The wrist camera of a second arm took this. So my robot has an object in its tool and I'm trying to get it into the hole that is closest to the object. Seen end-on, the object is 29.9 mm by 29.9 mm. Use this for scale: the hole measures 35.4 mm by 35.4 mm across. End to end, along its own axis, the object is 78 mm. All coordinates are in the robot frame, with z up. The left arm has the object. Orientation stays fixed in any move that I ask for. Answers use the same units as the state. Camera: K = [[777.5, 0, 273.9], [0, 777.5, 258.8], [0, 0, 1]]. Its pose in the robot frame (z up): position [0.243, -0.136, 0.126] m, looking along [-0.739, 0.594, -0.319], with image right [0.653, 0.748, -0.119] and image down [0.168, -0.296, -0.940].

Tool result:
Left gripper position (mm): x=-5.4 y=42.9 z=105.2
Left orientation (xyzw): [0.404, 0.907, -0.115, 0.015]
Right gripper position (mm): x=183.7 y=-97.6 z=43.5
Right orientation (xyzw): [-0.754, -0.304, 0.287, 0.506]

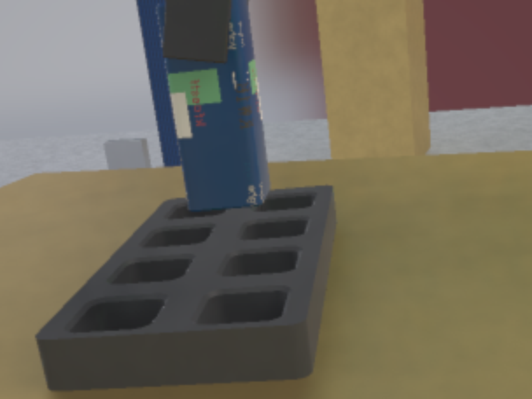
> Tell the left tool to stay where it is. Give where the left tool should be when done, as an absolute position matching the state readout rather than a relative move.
x=-5.4 y=42.9 z=105.2

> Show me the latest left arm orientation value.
[0.404, 0.907, -0.115, 0.015]
